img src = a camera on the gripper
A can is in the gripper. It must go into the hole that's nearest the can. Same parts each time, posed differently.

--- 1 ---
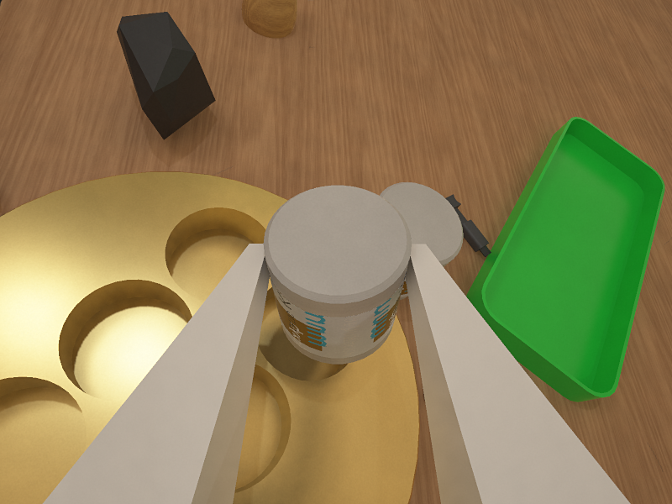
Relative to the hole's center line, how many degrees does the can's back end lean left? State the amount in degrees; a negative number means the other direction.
17
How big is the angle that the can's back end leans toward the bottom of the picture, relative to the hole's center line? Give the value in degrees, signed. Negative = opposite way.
-8
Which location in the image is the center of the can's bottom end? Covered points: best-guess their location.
(337,310)
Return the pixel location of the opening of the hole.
(308,325)
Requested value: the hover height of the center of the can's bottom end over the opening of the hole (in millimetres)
22.8 mm

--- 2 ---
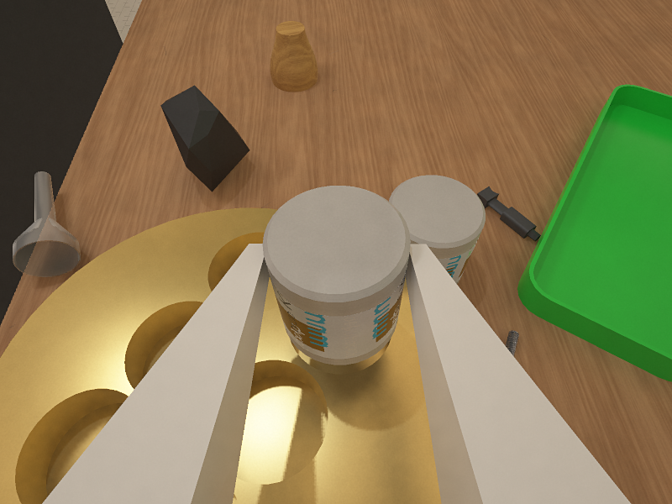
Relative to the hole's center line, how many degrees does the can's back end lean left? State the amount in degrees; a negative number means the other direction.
2
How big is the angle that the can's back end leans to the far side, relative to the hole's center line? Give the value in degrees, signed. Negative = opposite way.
1
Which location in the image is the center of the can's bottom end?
(340,311)
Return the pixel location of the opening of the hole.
(340,323)
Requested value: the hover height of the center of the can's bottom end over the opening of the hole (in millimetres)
26.4 mm

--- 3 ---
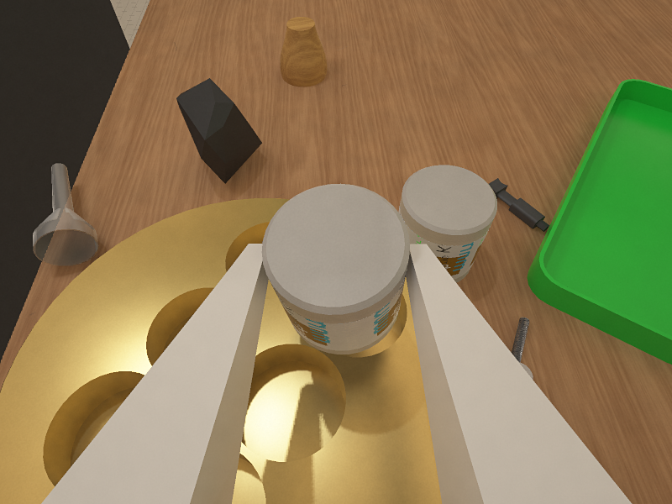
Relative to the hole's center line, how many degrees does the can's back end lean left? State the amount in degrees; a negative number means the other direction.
3
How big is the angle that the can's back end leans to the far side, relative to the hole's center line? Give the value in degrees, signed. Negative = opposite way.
-8
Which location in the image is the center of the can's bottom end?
(343,299)
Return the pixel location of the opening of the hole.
(355,308)
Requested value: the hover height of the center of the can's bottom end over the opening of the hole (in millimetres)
26.5 mm
